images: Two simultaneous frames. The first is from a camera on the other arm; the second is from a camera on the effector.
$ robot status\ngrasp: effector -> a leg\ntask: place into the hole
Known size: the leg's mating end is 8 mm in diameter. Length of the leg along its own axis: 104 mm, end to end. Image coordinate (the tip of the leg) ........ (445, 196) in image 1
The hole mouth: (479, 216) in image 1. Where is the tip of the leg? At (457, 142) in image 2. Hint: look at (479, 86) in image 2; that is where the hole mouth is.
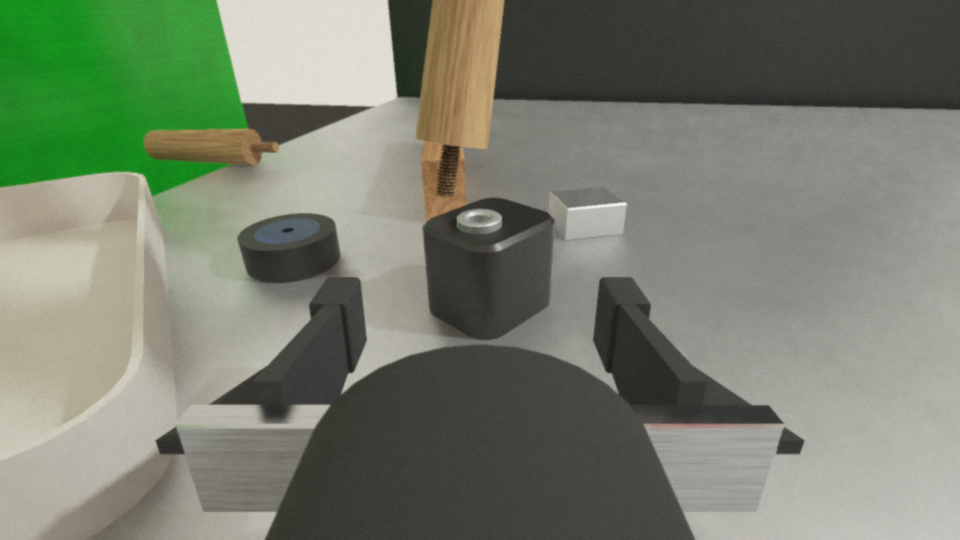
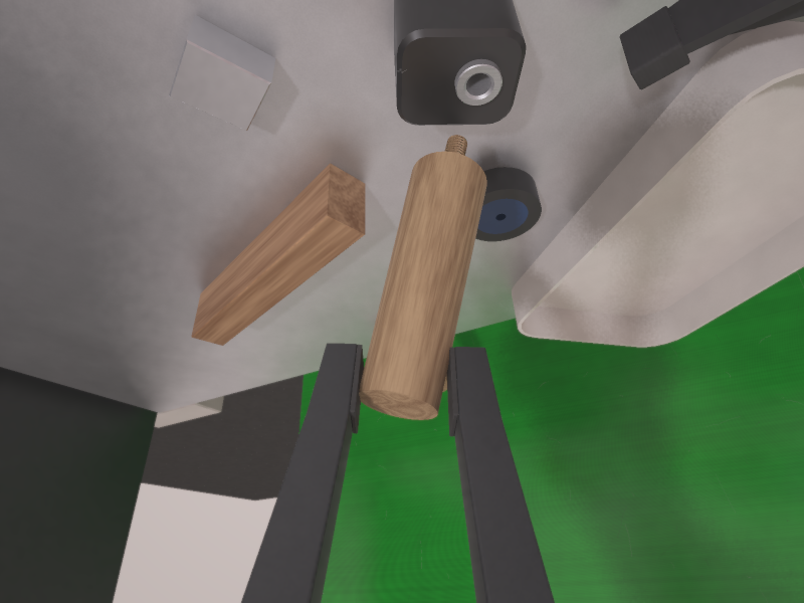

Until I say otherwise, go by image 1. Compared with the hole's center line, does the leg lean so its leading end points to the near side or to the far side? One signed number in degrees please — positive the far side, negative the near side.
-11
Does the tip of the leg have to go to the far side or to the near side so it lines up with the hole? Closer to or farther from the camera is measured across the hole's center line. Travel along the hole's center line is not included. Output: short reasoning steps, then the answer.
Image 1: leading end at (445, 196), hole at (479, 216)
Image 2: leading end at (457, 142), hole at (479, 86)
Let g be the gap along the axis, d the offset away from image 1's camera, and s the offset to the right in image 1
s ≈ -12.1 mm
In image 1 it looks 8.3 mm out along the axis: 0.93 g + 0.38 d + 0.01 s = 8.3
In image 2 it looks -11.7 mm across the axis (right is positive): -0.87 d - 0.49 s = -11.7
Solving: g = 0.8 mm, d = 20.3 mm
=> Near side
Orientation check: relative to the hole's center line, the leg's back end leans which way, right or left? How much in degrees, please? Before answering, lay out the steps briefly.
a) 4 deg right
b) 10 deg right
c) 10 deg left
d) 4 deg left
Leading end at (445, 196)
50 mm back along its center line: (461, 57)
If it were straight, that would be at (437, 55)
The difference has a component of 24.0 px right
At about 2.88 px/mm, that's 24.0 / 2.88 = 8.3 mm
Its back end leans asin(8.3 / 50) = 10° that way, so its leading end points left
=> b
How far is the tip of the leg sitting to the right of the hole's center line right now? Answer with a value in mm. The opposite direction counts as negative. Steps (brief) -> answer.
Leading end at (445, 196), hole at (479, 216)
Gap along the axis ≈ 1.0 mm
Pushed straight in, it lands at (445, 198)
Its miss has a component of 32.7 px left
Scale that way ≈ 2.7 px/mm
Offset = 32.7 / 2.7 = 12.1 mm
=> -12.1
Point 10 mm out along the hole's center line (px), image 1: (478, 189)
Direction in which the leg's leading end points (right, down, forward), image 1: [-0.14, 0.95, 0.29]
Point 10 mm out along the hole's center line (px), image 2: (482, 105)
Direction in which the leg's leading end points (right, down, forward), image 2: [0.21, -0.84, 0.49]
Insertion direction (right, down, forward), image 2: [-0.04, -0.85, 0.52]
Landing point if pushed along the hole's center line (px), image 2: (457, 140)
